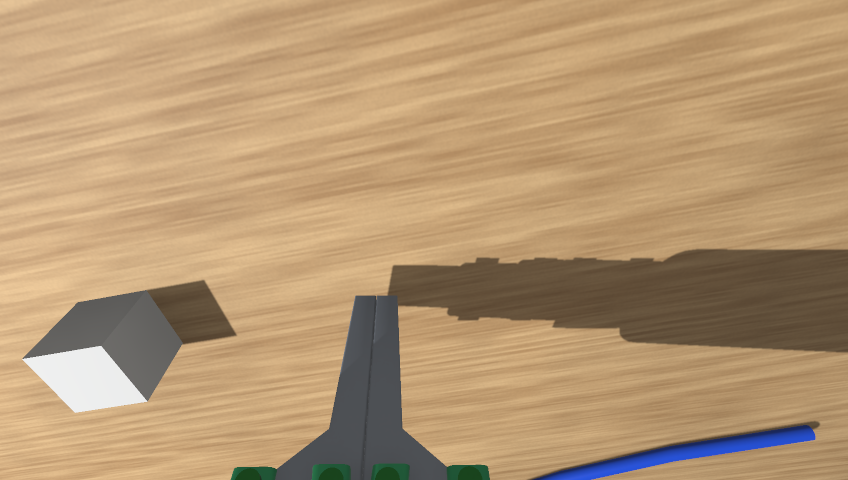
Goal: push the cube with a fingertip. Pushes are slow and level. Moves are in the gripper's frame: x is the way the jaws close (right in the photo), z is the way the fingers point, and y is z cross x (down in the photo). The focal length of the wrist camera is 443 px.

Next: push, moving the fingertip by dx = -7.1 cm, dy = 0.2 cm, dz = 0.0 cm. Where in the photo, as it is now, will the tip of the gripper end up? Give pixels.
(113, 319)

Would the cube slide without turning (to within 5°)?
No.

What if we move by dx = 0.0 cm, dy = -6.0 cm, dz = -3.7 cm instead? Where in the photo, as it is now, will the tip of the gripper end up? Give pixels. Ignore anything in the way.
(329, 257)
